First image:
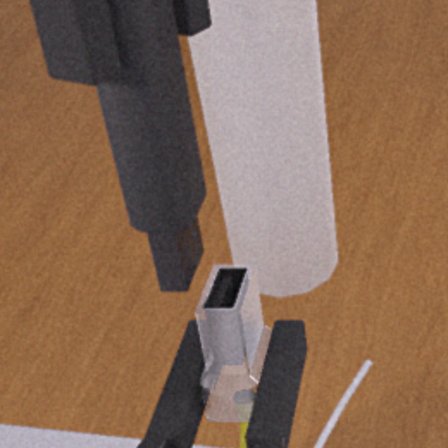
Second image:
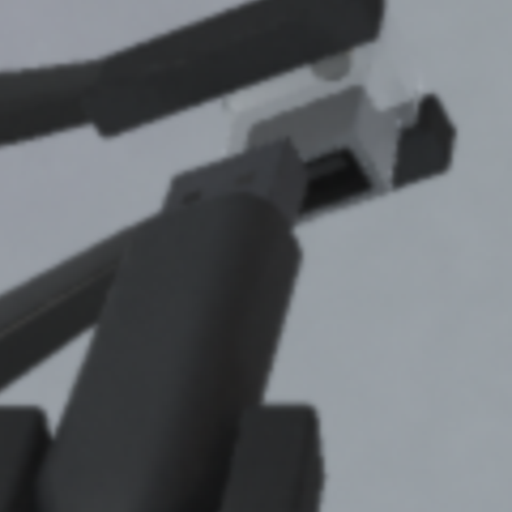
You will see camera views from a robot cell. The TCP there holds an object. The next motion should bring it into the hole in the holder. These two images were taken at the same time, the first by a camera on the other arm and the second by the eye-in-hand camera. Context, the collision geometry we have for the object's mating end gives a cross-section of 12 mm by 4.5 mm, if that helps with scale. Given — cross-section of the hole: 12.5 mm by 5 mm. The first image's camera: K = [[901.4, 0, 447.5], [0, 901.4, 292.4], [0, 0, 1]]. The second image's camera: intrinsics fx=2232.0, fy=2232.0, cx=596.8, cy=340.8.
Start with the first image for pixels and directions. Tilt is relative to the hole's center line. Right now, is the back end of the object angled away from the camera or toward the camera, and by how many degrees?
Toward the camera, 2 degrees

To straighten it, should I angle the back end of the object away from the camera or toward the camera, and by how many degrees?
Away from the camera, 2 degrees

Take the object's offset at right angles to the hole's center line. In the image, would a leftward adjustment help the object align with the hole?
No

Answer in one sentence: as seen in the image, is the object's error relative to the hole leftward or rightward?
Its error is leftward.

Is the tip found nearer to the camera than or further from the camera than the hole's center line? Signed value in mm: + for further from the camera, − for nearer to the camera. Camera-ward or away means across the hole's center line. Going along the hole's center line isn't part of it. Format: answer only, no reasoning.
0

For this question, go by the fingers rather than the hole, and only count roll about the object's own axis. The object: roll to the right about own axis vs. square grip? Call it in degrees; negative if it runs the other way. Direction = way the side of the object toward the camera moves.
21

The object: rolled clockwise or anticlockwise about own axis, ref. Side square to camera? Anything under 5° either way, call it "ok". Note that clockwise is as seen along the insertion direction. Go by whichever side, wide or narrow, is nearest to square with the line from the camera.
clockwise
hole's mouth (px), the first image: [226, 287]
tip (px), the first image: [183, 271]
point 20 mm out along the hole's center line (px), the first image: [208, 183]
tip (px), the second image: [241, 174]
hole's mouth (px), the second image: [301, 189]
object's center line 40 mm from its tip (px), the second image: [148, 454]
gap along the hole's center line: 5 mm
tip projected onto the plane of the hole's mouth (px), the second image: [249, 147]
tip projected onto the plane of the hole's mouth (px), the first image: [188, 295]
